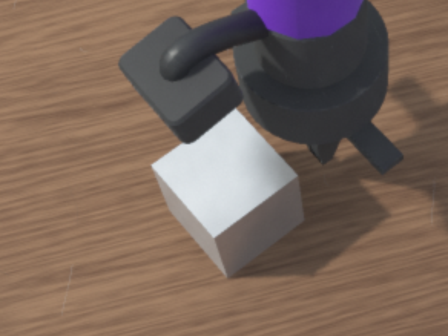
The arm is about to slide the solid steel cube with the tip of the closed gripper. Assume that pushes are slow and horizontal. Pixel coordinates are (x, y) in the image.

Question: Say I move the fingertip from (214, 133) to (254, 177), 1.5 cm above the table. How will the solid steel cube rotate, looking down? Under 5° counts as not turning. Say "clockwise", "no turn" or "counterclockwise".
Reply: clockwise
